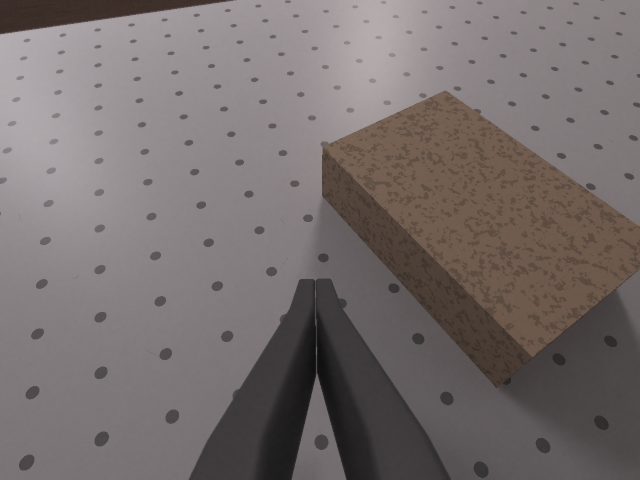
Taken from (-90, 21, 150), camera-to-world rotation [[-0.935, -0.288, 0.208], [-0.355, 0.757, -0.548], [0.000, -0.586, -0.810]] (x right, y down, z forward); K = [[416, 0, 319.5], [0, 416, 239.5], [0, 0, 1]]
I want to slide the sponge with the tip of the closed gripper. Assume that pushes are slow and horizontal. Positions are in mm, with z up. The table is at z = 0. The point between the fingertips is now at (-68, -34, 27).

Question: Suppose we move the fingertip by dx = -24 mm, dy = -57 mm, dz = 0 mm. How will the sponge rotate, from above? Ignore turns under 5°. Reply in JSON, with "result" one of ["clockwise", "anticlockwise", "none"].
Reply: {"result": "clockwise"}
